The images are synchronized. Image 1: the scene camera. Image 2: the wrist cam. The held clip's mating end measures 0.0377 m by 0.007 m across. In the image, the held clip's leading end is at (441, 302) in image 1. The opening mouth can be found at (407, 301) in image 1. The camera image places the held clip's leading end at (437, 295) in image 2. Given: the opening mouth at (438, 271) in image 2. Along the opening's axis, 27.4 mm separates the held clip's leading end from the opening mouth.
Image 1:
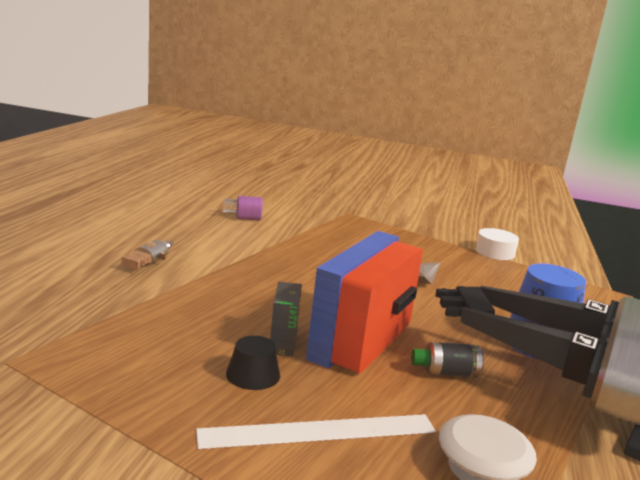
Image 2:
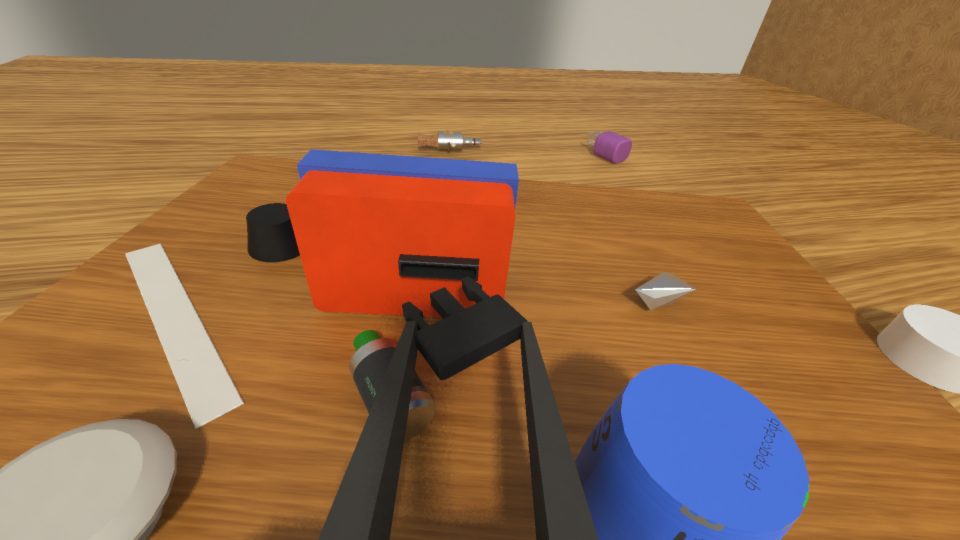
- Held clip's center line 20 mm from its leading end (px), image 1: (464, 302)
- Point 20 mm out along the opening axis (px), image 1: (430, 308)
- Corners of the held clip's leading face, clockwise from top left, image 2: (401, 304), (468, 276), (469, 287), (403, 316)
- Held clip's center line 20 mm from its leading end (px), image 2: (461, 321)
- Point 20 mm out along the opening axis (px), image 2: (434, 297)
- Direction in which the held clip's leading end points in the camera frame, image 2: [-0.57, -0.51, 0.64]
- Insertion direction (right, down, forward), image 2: [0.00, -0.62, 0.78]
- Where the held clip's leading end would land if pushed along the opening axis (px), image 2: (442, 259)
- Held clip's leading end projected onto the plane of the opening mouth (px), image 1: (410, 292)
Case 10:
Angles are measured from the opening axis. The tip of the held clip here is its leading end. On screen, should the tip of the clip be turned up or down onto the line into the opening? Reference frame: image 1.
up
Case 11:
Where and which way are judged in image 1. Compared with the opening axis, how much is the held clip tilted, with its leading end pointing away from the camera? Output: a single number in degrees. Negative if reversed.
-31
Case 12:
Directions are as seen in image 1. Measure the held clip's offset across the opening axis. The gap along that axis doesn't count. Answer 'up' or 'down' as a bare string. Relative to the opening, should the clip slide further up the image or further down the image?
down
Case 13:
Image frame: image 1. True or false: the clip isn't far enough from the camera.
True
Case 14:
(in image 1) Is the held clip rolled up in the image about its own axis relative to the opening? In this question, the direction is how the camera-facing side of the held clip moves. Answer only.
No
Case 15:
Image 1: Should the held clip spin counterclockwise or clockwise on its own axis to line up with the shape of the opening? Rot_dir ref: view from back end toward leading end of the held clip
Clockwise
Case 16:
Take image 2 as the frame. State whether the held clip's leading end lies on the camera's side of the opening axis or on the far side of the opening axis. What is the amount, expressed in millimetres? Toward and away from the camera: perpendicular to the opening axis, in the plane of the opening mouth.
8.0 mm to the camera's side
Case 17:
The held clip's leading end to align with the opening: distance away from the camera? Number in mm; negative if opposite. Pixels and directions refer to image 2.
+8.0
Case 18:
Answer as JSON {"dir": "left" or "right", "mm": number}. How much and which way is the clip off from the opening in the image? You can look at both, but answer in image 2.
{"dir": "right", "mm": 0.9}
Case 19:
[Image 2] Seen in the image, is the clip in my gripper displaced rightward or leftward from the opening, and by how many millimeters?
Rightward, 0.9 mm
